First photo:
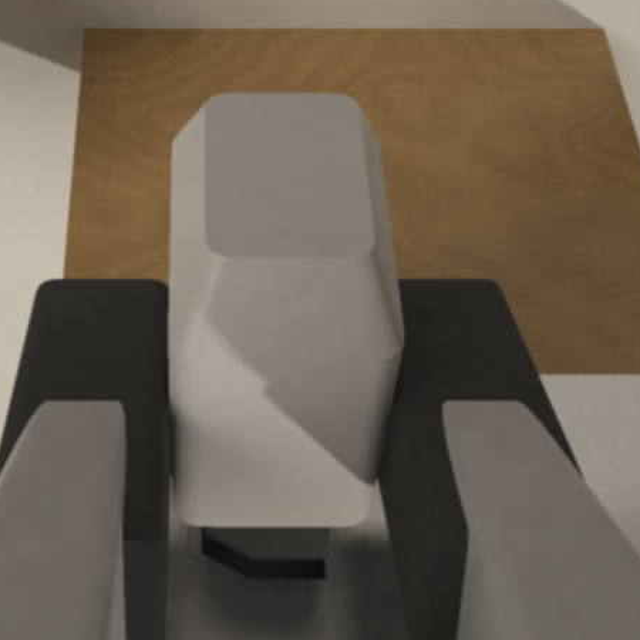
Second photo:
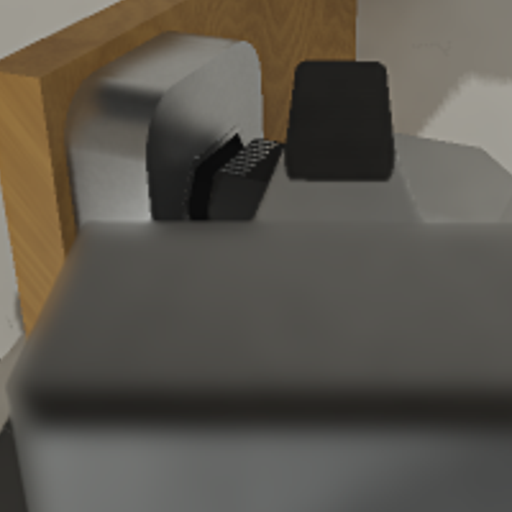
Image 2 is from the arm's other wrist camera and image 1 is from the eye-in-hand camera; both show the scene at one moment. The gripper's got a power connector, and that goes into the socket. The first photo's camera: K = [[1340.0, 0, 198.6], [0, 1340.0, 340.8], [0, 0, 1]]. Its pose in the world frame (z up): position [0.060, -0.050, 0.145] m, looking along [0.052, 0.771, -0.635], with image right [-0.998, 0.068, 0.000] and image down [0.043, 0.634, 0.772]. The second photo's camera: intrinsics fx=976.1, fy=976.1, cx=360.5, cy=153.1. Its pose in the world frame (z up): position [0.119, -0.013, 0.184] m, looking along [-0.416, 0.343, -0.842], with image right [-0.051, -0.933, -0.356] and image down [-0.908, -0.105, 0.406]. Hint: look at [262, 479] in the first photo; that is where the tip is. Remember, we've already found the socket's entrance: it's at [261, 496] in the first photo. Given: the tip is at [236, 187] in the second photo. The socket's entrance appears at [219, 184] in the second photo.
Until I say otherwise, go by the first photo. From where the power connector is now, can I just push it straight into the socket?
Yes. It's lined up and straight, so slide it straight in.
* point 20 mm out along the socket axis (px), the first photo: [270, 354]
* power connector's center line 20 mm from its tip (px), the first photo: [273, 333]
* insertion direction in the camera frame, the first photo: [0.00, 0.64, 0.77]
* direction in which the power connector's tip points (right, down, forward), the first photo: [-0.01, 0.63, 0.77]
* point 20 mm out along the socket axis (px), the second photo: [357, 211]
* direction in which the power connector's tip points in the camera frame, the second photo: [-0.93, -0.17, 0.31]
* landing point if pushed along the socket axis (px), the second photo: [219, 184]
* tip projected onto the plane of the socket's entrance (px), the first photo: [261, 495]
